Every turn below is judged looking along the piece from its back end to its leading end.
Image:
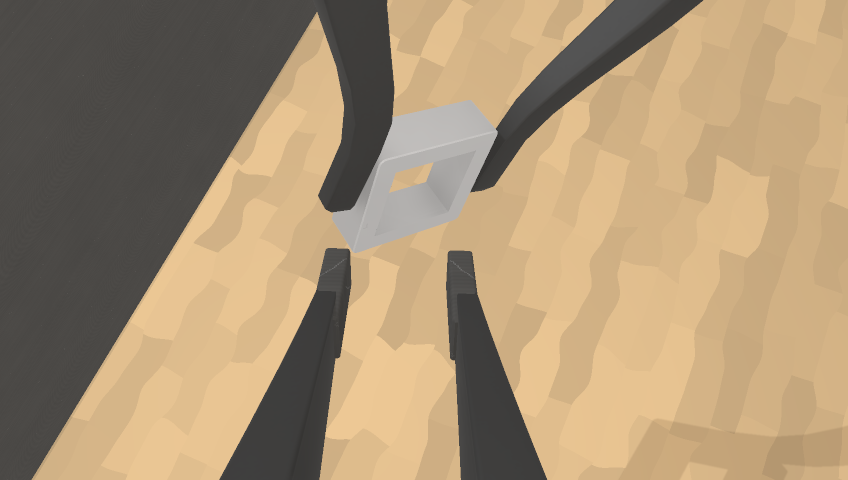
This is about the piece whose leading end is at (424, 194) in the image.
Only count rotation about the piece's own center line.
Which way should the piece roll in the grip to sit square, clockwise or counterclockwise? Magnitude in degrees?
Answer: counterclockwise, 9°
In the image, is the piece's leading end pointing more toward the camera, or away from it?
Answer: toward
